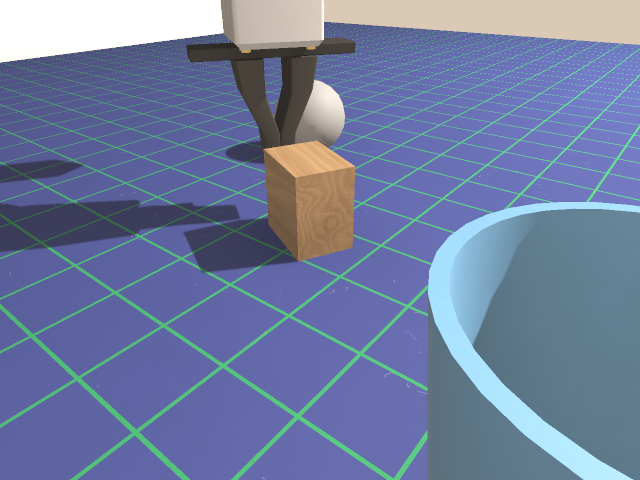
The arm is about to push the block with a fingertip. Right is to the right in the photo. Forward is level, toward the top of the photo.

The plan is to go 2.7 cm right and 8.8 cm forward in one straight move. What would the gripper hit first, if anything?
The ball
